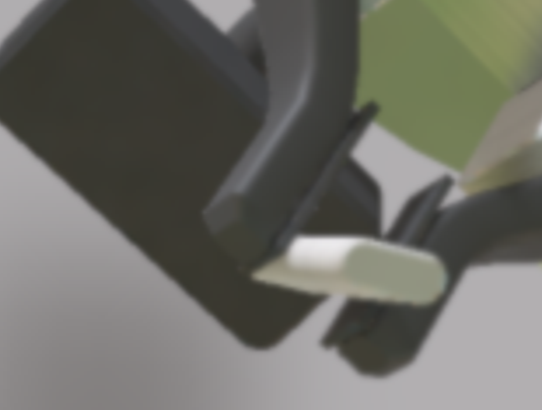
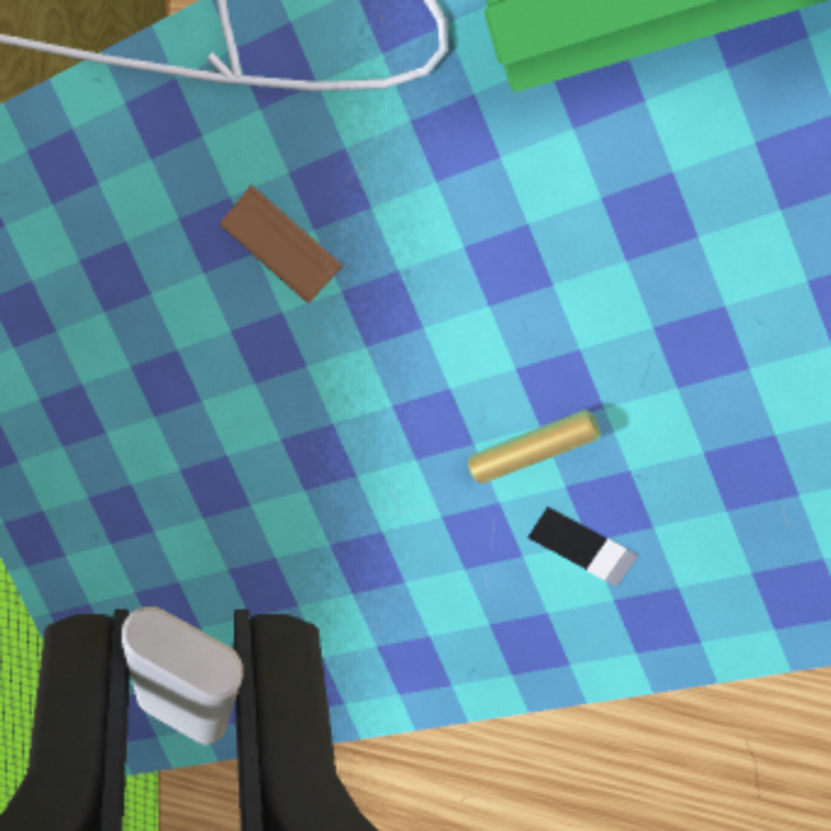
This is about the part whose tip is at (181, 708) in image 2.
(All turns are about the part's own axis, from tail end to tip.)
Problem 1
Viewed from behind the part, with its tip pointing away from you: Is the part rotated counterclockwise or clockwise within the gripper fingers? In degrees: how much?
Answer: 28.6° clockwise
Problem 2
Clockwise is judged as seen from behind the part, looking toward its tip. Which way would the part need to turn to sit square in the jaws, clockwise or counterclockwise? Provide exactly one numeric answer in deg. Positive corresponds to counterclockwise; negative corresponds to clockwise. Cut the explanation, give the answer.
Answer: +28.6
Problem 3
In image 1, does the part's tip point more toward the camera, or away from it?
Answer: toward
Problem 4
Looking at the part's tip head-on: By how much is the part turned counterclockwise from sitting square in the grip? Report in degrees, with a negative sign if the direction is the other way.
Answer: +28.6
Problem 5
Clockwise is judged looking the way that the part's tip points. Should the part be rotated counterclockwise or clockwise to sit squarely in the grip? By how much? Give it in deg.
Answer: 28.6° counterclockwise
